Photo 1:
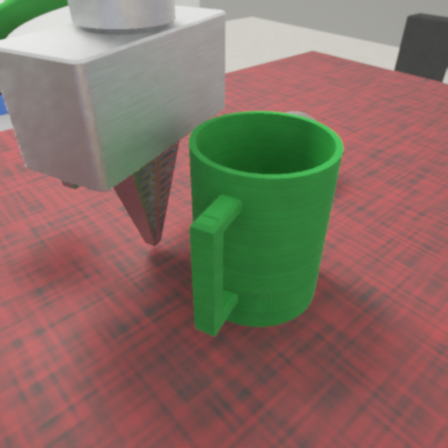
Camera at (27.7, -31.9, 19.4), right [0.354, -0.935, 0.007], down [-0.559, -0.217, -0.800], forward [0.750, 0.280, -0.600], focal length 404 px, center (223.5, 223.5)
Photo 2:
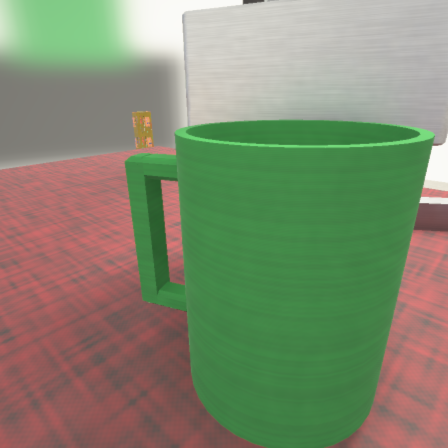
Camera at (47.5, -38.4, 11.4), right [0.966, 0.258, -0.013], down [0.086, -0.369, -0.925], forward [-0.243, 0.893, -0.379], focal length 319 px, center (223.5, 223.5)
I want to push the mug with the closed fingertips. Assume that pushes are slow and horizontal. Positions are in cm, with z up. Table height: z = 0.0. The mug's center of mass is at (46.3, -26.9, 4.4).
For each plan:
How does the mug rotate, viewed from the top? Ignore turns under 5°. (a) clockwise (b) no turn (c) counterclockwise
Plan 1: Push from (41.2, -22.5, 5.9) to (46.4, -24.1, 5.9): a
